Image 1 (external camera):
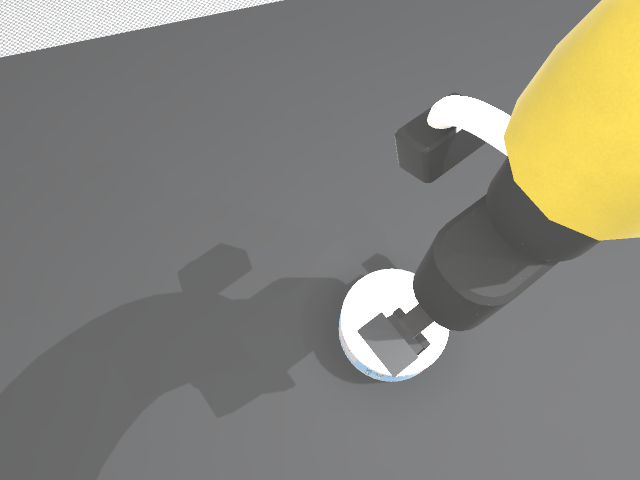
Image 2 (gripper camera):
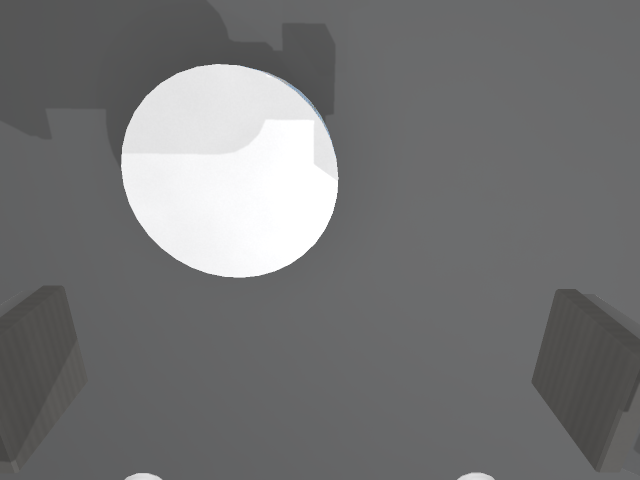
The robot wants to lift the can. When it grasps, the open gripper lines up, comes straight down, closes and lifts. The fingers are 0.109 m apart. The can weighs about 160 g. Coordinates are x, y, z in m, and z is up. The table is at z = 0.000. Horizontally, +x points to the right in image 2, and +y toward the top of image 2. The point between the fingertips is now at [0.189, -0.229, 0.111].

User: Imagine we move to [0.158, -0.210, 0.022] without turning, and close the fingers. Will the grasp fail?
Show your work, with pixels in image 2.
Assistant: Open fingertips: [111, 174] and [367, 177]
Their height above the table: 0.022 m
Way in: clear.
The fingers overlap it by 0.013 m from their tips.
Width at the pads: 0.084 m
Once gripped, the pads press on it head-on.
Weight: about 160 g
Center of mass: [238, 172], 0.000 m horizontally from the middle of where it's gripped
The pads can hold that.
Answer: No.

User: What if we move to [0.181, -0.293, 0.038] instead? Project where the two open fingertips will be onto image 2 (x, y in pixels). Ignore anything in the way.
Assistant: [181, 357] and [414, 358]

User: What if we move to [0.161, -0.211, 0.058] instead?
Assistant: [69, 201] and [389, 205]

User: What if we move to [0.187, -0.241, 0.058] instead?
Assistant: [161, 278] and [455, 280]

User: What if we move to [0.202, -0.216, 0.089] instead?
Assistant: [160, 248] and [555, 251]
